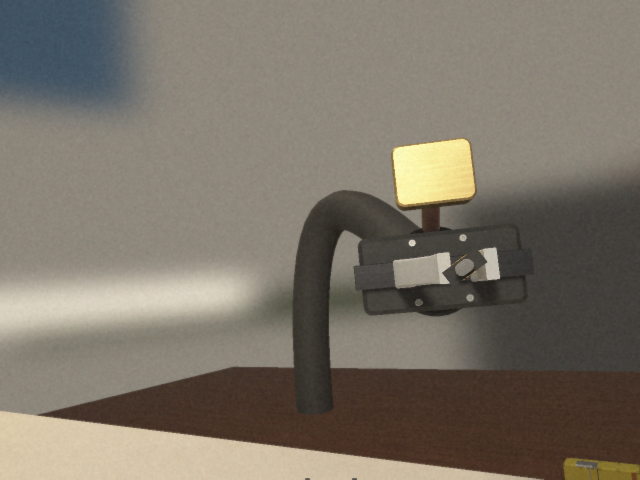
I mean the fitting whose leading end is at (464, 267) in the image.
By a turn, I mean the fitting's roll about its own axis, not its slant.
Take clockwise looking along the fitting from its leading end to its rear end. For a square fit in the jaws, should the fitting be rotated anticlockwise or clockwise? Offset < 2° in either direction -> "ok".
Clockwise
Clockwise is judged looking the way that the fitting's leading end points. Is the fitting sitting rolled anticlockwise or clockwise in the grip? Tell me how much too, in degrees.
Clockwise, 31°
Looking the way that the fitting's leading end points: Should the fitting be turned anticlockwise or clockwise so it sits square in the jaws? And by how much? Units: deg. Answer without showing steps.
Anticlockwise, 31°
